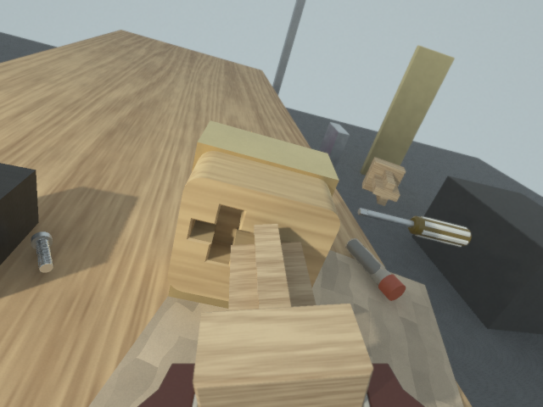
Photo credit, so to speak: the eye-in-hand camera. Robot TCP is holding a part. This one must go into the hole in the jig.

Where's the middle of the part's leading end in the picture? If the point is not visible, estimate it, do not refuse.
(266, 252)

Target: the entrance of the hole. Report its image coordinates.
(224, 237)

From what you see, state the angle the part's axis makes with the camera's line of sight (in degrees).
41 deg

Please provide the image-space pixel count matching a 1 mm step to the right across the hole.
2.0

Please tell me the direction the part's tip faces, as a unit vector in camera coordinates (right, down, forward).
[-0.08, -0.53, 0.84]

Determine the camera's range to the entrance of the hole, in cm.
16.9 cm

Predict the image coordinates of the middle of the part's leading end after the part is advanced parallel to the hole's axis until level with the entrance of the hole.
(266, 245)

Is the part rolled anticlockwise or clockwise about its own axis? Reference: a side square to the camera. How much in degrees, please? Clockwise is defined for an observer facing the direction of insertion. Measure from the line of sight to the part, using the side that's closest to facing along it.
Clockwise, 4 deg

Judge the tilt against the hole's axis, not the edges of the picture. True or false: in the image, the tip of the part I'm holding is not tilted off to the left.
False

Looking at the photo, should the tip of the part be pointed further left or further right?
It should be pointed further right.

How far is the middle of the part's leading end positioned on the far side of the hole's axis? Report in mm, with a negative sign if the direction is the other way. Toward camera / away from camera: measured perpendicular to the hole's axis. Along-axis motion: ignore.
3

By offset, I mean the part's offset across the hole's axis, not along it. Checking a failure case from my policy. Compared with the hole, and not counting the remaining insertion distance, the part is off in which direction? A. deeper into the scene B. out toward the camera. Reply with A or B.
A

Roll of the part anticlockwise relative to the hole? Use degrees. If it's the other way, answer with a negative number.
16

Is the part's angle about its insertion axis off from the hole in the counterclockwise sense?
Yes.

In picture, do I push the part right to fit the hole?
No

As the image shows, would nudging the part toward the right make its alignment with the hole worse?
Yes

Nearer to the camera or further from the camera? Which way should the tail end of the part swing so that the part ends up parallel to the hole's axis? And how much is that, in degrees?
Nearer, 3 deg

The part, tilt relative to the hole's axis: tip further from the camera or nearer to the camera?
Nearer
